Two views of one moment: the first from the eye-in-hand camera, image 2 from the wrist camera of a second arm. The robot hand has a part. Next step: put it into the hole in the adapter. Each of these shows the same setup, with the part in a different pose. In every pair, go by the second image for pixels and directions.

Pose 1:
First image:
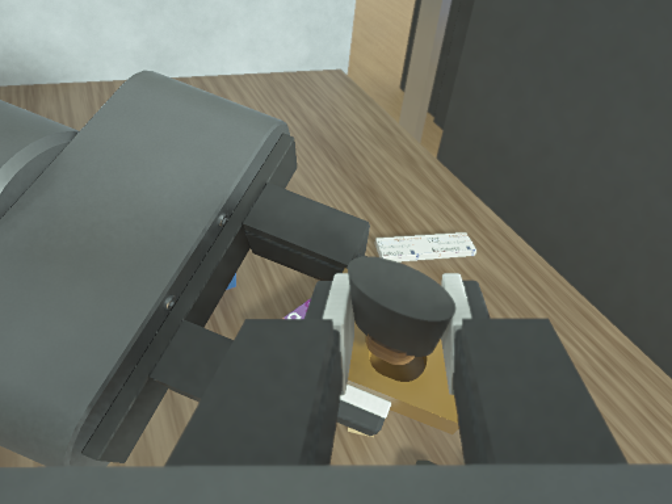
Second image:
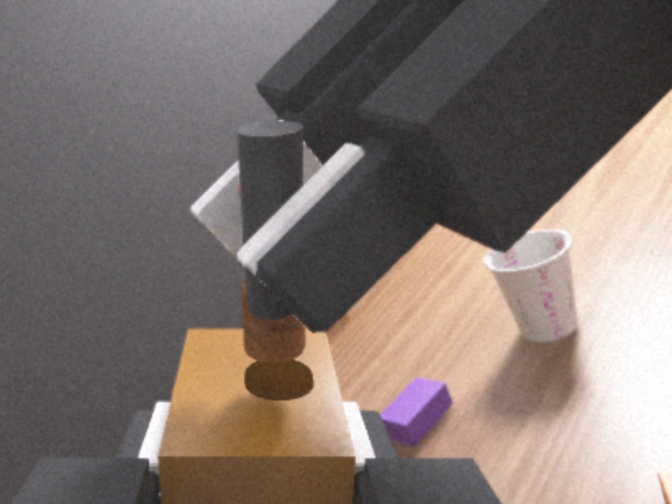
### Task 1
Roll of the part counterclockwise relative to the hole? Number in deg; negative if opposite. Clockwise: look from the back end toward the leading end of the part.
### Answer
-4.8
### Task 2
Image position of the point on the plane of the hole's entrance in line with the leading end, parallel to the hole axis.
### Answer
x=274, y=383
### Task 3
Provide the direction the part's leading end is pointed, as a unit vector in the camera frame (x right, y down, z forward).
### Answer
[0.03, 0.93, 0.37]
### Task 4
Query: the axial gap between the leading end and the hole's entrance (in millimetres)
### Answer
9.5 mm

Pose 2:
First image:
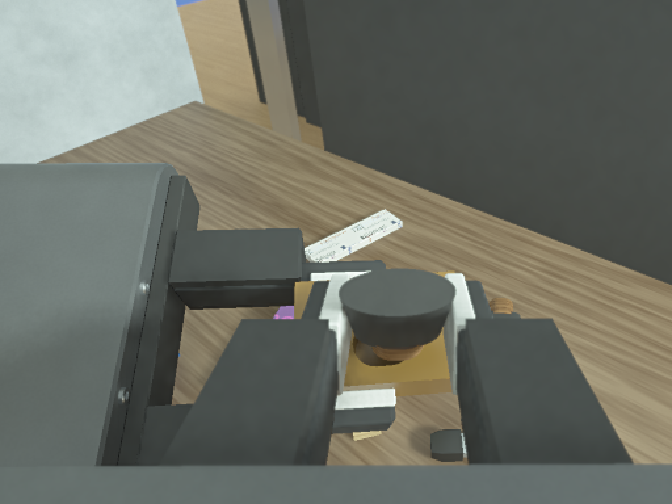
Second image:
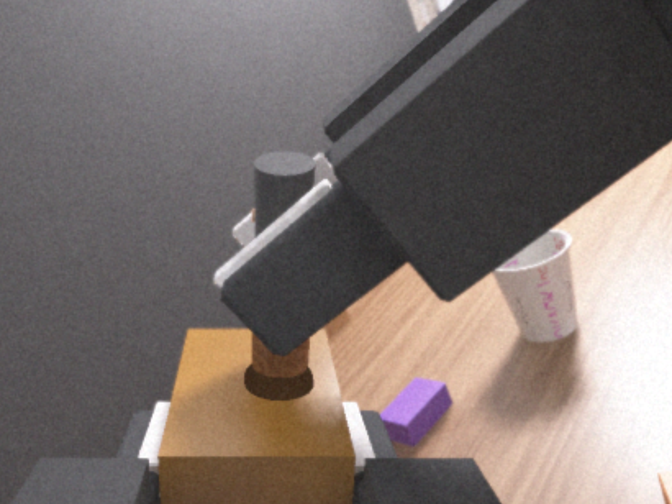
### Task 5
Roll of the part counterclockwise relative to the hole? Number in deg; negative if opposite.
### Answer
-3.1
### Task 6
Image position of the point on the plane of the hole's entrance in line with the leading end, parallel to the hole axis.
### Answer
x=279, y=367
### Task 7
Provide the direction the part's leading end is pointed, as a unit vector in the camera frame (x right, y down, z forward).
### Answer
[-0.01, 0.92, 0.39]
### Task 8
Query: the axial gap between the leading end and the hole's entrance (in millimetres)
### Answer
1.9 mm
